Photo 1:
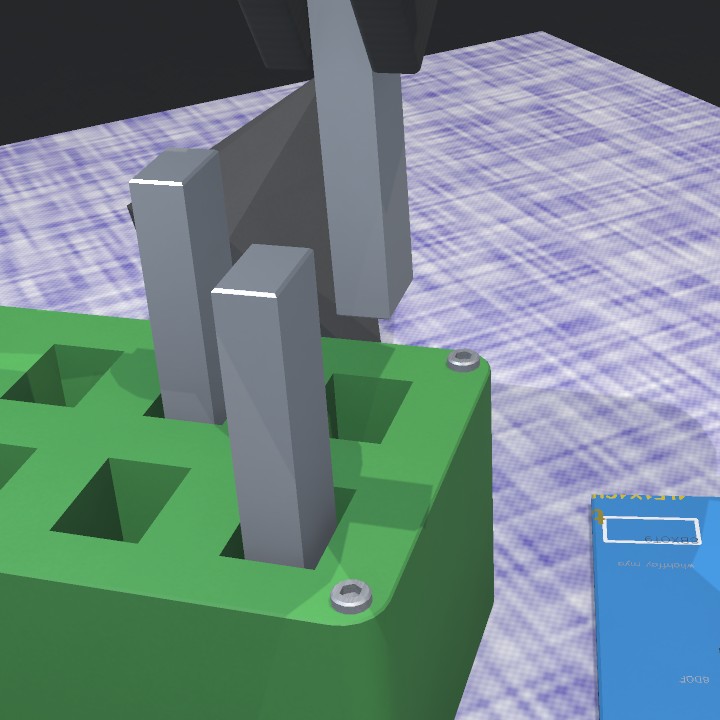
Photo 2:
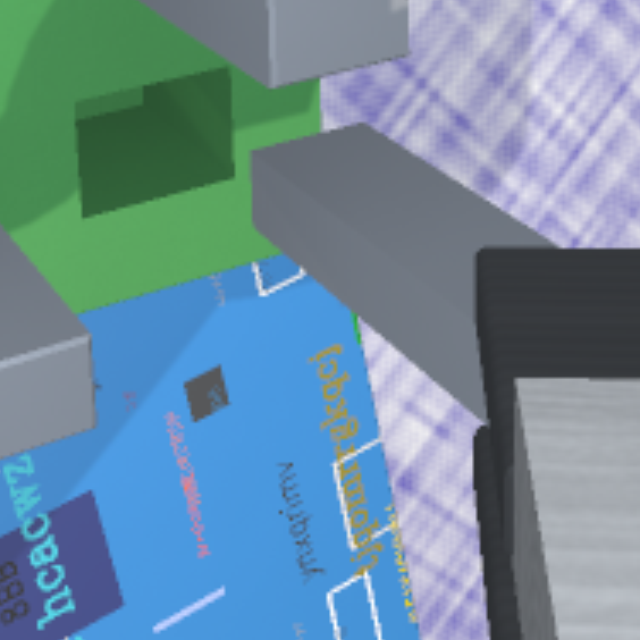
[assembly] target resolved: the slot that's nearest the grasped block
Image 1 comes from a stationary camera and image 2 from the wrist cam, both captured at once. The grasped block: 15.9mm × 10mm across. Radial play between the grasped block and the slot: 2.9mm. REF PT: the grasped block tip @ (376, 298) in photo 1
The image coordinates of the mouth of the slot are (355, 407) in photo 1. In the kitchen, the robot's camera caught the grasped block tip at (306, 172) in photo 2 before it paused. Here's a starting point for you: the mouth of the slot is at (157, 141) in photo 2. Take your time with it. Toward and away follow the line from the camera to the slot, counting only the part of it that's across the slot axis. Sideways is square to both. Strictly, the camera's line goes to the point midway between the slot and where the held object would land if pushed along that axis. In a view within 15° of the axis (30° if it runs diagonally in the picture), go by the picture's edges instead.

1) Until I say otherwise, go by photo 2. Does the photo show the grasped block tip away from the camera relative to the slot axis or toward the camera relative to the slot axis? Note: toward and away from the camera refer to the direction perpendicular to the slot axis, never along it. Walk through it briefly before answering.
Photo 2: tip at (306, 172), slot at (157, 141)
Photo 1: tip at (376, 298), slot at (355, 407)
Let g be the gap along the axis, d the offset away from photo 2's camera, and s the offset downward in photo 2
s ≈ -8.4 mm
In photo 2 it looks 16.5 mm out along the axis: 0.56 g + 0.83 d + 0.03 s = 16.5
In photo 1 it looks 19.7 mm out along the axis: 0.85 g + 0.22 d - 0.48 s = 19.7
Solving: g = 16.0 mm, d = 9.4 mm
=> away
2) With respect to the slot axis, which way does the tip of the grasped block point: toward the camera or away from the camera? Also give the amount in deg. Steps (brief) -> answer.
Tip at (306, 172)
30 mm back along its center line: (450, 278)
If it were straight, that would be at (453, 280)
The difference has a component of 3.3 px toward the camera
At about 7.01 px/mm, that's 3.3 / 7.01 = 0.5 mm
Its rear end leans asin(0.5 / 30) = 1° that way, so its tip points away from the camera
=> away, 1°
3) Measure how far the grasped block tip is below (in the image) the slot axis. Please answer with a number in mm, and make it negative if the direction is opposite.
-8.4
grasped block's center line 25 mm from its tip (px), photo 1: (366, 172)
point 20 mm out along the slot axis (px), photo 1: (348, 310)
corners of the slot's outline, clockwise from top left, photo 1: (333, 373), (413, 381), (380, 444), (295, 433)
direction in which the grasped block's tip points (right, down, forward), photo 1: [0.07, 0.86, 0.50]
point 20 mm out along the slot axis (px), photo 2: (230, 203)
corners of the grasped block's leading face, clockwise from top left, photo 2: (251, 152), (358, 124), (359, 192), (254, 221)
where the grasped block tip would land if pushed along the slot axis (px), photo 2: (244, 126)
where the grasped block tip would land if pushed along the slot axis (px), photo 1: (380, 373)
